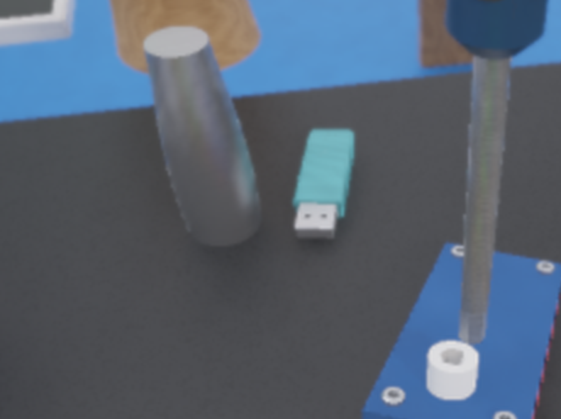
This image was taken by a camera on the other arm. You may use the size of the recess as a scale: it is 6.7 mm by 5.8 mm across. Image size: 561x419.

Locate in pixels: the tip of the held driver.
[472, 336]
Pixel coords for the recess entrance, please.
[453, 356]
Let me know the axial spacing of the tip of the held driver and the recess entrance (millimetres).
6.5
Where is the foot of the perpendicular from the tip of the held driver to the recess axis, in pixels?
[455, 333]
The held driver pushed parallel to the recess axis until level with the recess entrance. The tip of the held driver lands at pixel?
[469, 359]
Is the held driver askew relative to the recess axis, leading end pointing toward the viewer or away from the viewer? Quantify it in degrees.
10 degrees away
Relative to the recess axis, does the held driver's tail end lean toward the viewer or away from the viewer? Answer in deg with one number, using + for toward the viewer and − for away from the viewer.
10
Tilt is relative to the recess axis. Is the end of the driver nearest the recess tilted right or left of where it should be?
right
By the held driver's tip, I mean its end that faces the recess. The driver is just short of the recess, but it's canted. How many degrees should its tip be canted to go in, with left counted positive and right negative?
+2°
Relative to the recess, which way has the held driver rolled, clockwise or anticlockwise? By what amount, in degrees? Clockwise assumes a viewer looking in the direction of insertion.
Can't tell exactly from this view: probably between 16 degrees anticlockwise and 51 degrees anticlockwise. A closer look or another angle would help.
